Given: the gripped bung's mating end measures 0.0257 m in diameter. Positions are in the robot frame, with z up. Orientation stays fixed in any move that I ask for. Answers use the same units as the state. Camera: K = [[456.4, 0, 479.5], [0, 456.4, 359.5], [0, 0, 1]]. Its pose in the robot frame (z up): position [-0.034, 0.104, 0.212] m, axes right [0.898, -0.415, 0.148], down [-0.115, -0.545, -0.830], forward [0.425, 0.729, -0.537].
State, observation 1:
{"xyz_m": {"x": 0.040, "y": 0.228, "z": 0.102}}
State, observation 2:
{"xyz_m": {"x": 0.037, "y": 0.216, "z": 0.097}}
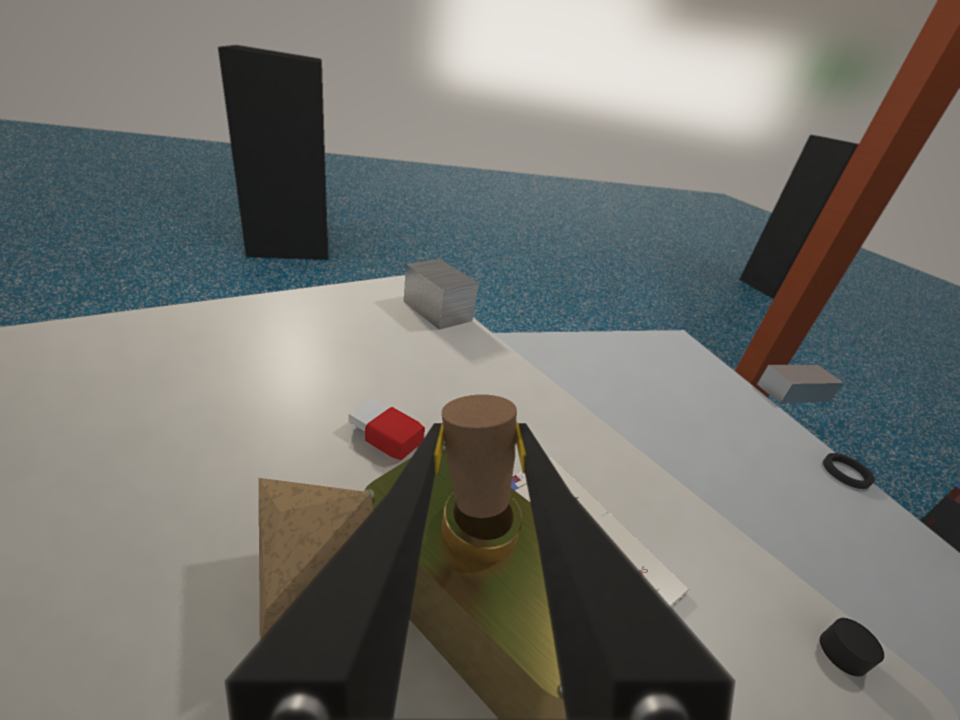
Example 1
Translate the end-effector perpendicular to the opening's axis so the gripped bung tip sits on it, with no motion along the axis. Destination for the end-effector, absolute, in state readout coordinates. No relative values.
{"x": 0.043, "y": 0.222, "z": 0.097}
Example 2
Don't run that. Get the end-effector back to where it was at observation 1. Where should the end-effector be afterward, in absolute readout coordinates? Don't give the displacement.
{"x": 0.040, "y": 0.228, "z": 0.102}
